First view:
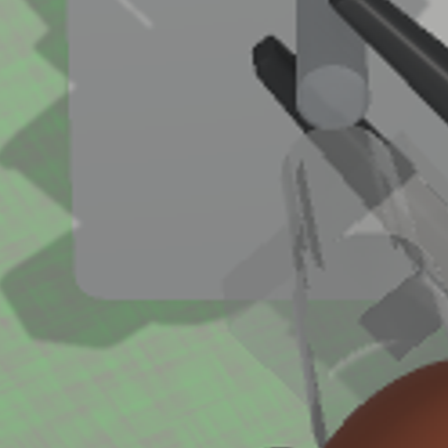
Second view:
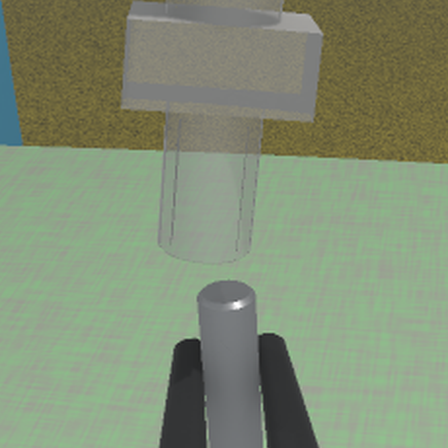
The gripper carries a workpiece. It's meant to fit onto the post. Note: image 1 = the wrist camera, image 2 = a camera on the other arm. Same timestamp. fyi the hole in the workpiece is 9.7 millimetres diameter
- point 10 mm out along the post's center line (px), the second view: [222, 231]
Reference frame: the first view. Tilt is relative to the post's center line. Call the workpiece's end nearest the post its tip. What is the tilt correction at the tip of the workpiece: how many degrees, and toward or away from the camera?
7° toward the camera
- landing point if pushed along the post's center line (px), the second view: [208, 305]
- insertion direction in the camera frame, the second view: [0.04, 0.90, 0.44]
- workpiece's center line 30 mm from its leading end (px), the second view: [221, 40]
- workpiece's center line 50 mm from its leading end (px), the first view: [388, 381]
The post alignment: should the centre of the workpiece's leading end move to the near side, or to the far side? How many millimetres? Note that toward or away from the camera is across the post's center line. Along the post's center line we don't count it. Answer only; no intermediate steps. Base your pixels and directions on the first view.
near side, 5 mm
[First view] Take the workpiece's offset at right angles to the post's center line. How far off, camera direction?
5 mm too far from the camera.
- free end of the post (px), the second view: [226, 291]
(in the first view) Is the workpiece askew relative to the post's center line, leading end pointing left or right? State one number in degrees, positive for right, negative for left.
-4
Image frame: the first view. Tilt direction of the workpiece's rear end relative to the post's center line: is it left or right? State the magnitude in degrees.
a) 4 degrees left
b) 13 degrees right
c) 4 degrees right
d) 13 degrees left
c
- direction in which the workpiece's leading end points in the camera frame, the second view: [-0.10, 0.92, 0.38]
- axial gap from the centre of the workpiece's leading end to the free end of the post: 10 mm
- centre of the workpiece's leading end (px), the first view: [337, 176]
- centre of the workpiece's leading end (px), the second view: [203, 245]
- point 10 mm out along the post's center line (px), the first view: [334, 141]
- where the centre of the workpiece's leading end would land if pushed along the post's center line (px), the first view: [335, 135]
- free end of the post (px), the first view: [333, 101]
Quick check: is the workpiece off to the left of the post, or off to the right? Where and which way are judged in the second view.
It's off to the left.
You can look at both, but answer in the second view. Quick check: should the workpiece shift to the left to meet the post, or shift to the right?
It should shift to the right.
